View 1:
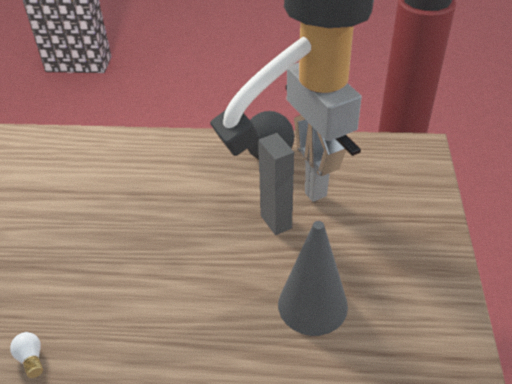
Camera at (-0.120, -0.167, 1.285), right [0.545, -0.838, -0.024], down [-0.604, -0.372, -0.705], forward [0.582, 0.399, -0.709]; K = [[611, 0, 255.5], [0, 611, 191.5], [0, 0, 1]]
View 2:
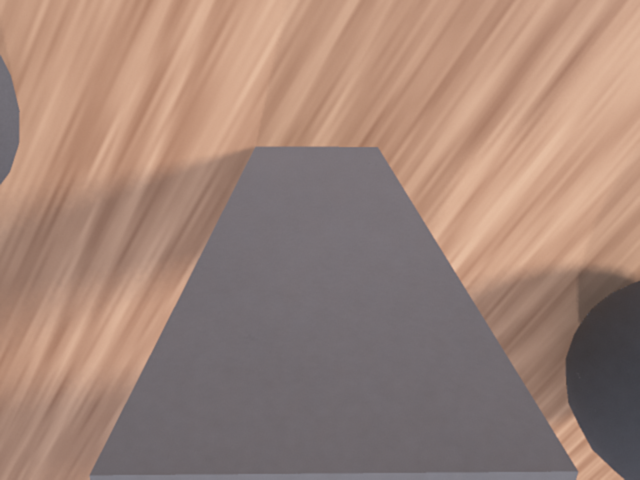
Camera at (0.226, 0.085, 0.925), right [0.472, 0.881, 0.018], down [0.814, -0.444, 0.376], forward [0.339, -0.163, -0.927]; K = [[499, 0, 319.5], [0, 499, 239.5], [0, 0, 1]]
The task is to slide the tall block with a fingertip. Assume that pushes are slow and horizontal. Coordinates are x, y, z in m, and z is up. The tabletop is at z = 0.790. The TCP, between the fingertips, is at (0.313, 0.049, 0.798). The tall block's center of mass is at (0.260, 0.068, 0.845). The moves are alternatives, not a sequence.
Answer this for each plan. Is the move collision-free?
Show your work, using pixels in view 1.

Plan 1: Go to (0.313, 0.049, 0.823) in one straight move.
Path of the gripper's tip: (316, 194) to (317, 177)
Height above the table: 0.008 m to 0.033 m
Nothing is in the way.
Answer: Yes

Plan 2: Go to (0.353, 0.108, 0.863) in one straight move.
Path of the gripper's tip: (316, 194) to (289, 111)
Height above the table: 0.008 m to 0.073 m
Nothing is in the way.
Answer: Yes

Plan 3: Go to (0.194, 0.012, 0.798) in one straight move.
Path of the gripper's tip: (316, 194) to (289, 282)
Height above the table: 0.008 m to 0.008 m
After 0.047 m, a finger hits the tall block at (287, 181).
Answer: No

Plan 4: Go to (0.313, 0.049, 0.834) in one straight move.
Path of the gripper's tip: (316, 194) to (317, 170)
Height above the table: 0.008 m to 0.044 m
Nothing is in the way.
Answer: Yes
